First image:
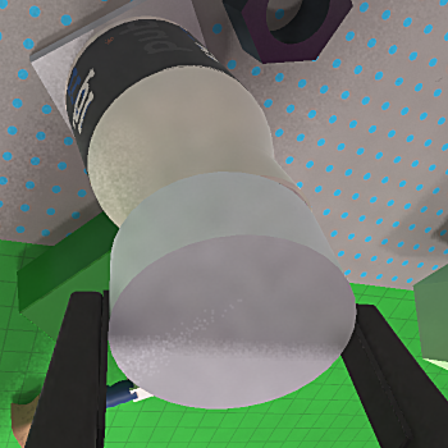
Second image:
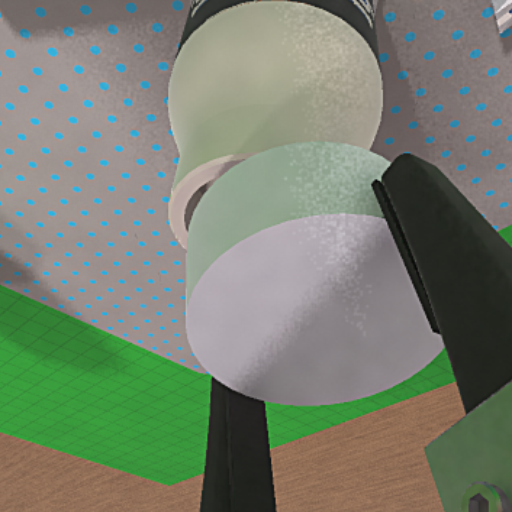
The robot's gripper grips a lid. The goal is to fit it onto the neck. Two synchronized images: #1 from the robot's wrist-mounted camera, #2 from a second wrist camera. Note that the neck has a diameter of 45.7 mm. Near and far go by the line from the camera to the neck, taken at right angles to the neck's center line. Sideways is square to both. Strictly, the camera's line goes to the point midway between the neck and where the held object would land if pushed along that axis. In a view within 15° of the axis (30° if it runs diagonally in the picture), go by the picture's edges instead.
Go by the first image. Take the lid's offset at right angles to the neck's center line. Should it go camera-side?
No.

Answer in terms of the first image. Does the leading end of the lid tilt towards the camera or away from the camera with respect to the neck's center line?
Away

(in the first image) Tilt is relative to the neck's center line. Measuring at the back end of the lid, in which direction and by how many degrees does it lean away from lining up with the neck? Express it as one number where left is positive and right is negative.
+10°

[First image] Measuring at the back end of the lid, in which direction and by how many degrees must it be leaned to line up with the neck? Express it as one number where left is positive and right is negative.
-10°

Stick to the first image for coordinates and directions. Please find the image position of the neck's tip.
[235, 250]

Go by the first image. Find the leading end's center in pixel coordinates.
[214, 262]

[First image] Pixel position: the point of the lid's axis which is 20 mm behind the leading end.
[227, 322]

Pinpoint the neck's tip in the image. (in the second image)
[262, 226]

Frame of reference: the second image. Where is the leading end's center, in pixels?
[304, 242]

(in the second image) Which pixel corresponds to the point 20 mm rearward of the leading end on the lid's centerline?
[319, 309]

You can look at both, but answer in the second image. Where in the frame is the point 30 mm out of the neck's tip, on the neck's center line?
[252, 337]

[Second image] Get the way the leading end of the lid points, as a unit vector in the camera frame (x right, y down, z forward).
[-0.01, -0.59, 0.81]

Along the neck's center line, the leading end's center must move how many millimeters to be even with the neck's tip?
9 mm

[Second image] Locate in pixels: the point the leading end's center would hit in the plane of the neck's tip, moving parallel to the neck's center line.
[305, 210]

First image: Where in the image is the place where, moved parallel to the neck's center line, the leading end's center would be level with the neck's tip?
[201, 239]

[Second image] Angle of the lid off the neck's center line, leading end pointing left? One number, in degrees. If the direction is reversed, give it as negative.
9

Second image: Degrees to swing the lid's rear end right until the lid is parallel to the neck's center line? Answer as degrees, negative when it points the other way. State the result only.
-9
